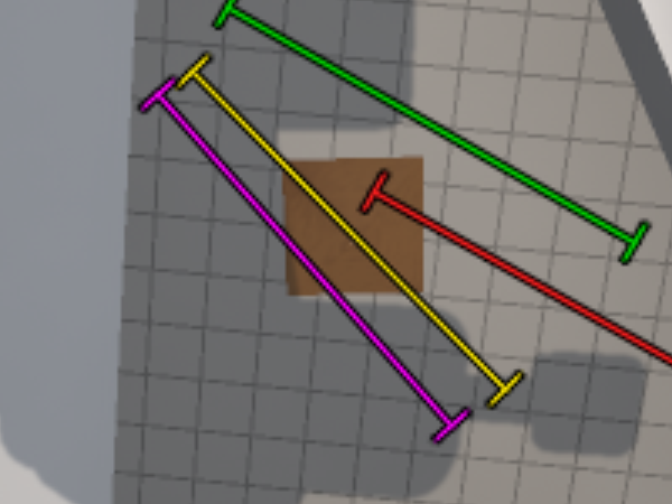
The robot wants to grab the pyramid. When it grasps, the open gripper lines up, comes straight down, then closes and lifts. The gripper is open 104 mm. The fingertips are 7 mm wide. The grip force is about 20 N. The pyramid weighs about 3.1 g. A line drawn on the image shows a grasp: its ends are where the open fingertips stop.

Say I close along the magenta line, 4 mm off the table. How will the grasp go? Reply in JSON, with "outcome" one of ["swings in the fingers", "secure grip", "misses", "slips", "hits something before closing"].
{"outcome": "slips"}
